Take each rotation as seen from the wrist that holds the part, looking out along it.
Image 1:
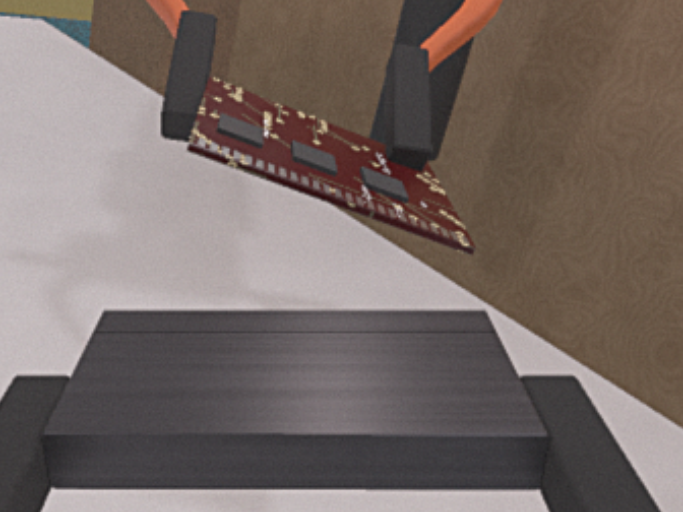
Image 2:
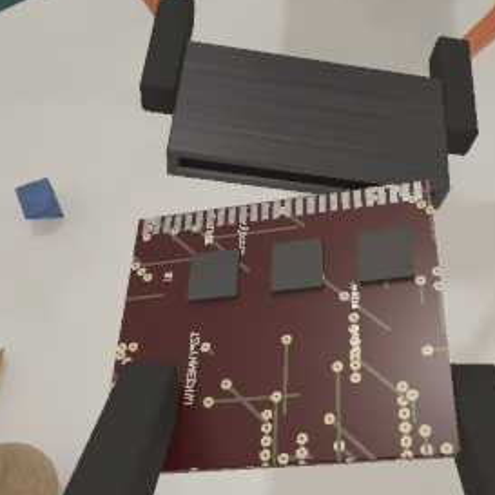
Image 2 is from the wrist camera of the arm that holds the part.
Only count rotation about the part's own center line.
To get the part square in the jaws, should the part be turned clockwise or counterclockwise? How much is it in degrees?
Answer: 13° clockwise
